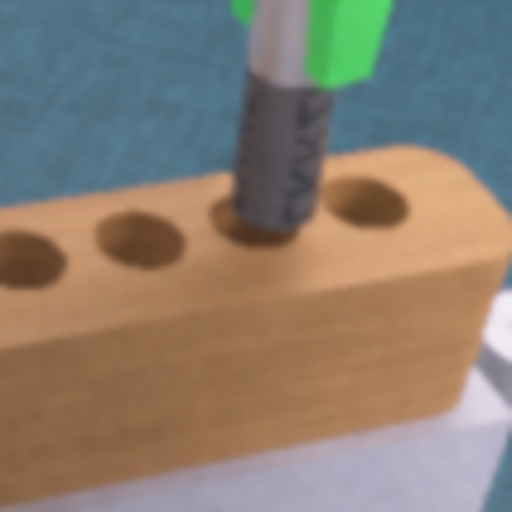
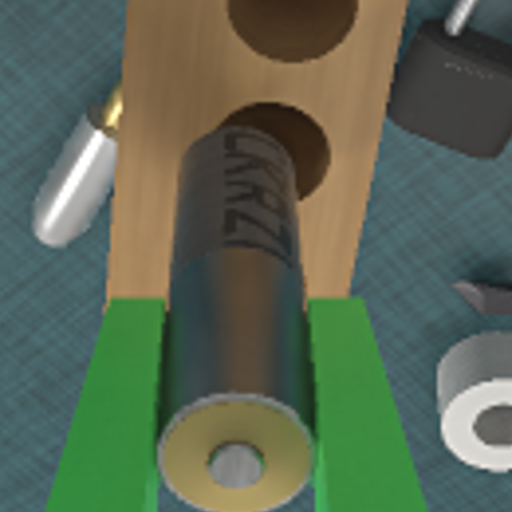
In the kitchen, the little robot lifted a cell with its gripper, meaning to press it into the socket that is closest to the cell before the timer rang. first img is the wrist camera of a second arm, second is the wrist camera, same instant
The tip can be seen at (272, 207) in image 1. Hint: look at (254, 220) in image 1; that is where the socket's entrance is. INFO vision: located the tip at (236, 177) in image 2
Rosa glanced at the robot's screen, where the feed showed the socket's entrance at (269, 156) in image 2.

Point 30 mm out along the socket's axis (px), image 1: (288, 67)
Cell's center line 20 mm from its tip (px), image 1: (287, 101)
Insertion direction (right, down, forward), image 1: [-0.08, 0.76, 0.64]
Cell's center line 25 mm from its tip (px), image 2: (236, 295)
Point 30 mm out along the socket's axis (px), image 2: (257, 300)
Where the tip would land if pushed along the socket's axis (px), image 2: (239, 154)
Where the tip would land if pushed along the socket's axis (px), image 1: (266, 234)
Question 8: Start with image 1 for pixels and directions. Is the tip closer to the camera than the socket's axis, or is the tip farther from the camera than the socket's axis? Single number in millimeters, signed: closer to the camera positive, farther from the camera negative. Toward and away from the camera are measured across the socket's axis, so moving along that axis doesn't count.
3.0
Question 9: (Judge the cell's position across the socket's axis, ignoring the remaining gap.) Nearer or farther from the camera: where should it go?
farther
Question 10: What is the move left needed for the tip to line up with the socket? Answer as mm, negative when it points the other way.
2.4
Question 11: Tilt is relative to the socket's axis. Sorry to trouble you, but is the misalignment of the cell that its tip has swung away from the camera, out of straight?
No
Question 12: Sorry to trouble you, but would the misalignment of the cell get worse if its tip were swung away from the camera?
No
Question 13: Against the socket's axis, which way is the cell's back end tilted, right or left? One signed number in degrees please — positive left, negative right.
4
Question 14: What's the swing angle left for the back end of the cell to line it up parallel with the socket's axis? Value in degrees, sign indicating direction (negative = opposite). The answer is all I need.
-4
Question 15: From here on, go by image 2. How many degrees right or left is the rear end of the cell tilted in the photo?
3° right.
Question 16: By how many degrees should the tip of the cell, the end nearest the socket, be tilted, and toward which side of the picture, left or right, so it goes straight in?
3° to the right
